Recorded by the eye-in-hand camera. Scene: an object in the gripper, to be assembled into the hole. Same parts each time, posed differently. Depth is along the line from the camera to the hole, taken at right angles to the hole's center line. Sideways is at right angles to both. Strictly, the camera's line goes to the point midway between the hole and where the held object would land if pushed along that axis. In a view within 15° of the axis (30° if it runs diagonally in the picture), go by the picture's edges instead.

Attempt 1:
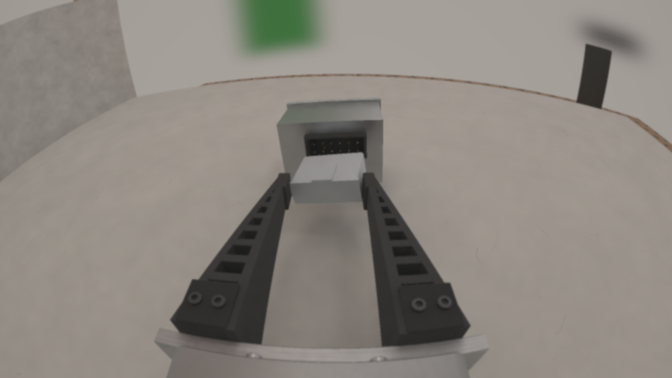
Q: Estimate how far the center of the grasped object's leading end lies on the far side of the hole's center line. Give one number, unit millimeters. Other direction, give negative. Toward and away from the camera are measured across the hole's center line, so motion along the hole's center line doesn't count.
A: 3.3
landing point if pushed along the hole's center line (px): (336, 152)

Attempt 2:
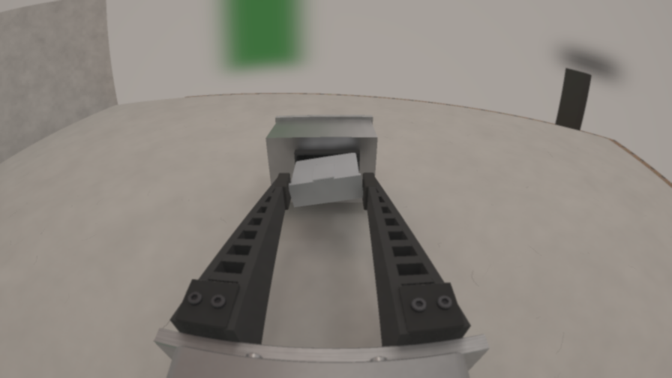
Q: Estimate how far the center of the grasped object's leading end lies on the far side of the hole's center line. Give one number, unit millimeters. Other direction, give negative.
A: -0.2
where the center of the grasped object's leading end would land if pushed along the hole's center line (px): (327, 165)

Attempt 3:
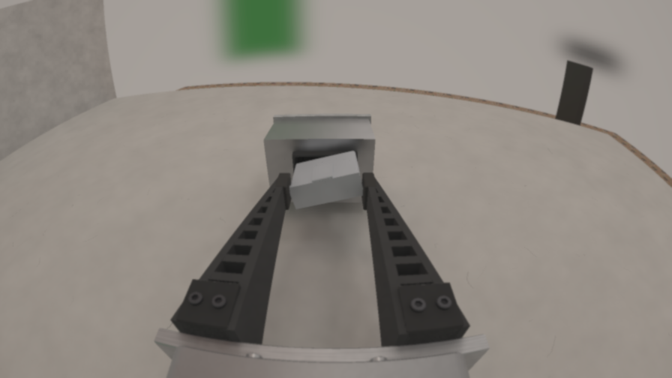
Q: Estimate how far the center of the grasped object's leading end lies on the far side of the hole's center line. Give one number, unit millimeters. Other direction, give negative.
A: -1.6
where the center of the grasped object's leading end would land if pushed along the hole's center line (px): (327, 165)

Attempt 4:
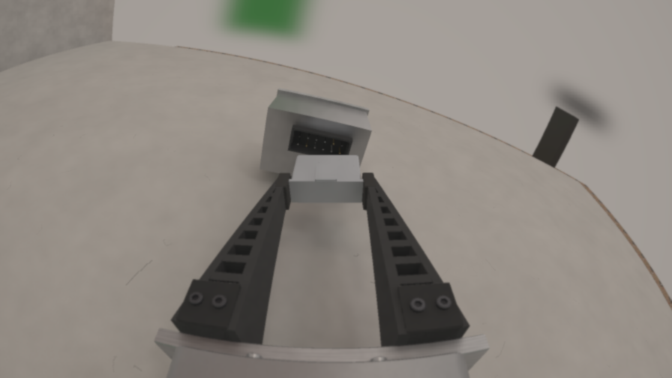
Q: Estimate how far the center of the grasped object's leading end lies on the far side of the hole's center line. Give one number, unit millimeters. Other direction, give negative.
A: 4.7
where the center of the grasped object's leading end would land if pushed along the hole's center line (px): (328, 152)

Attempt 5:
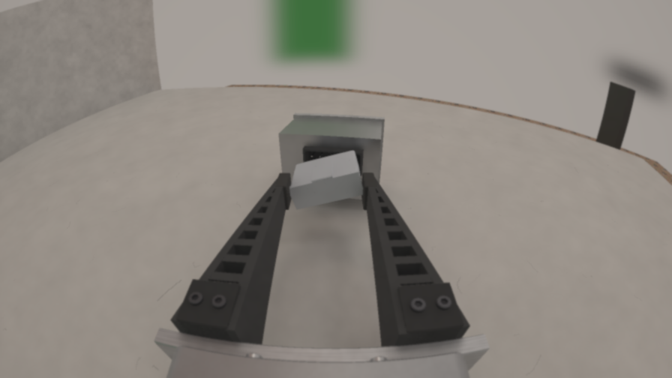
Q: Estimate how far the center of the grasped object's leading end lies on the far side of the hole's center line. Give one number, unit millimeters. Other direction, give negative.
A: -4.0
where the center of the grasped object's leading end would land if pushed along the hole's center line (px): (331, 156)

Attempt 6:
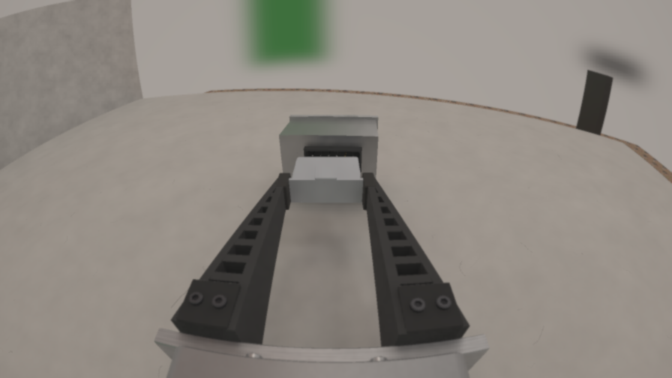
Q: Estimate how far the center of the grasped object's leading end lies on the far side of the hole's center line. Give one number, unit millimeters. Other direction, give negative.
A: -6.3
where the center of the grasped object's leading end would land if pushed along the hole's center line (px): (331, 152)

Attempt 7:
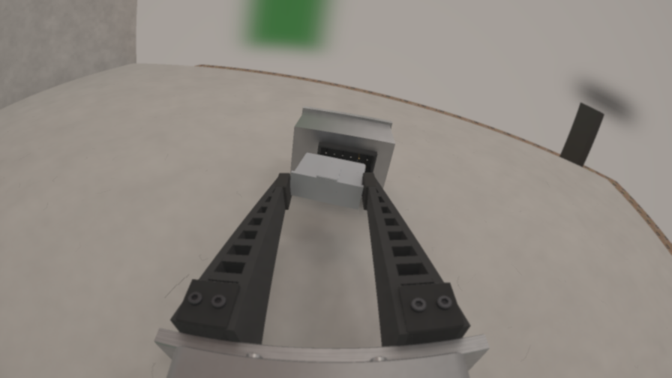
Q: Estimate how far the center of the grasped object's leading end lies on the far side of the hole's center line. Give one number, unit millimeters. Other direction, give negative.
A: -3.9
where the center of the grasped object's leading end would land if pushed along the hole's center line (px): (336, 154)
